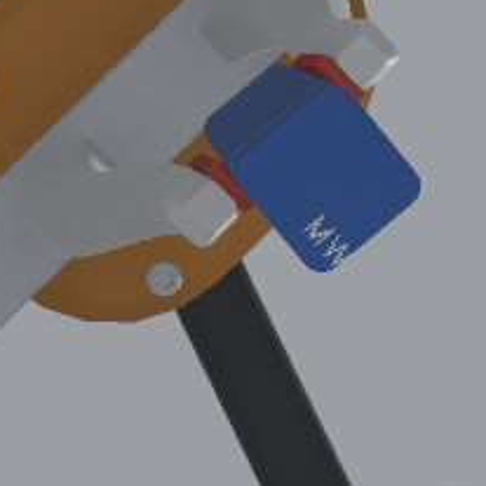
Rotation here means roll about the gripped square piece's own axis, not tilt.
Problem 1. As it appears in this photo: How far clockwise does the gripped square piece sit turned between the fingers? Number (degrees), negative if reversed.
4.3
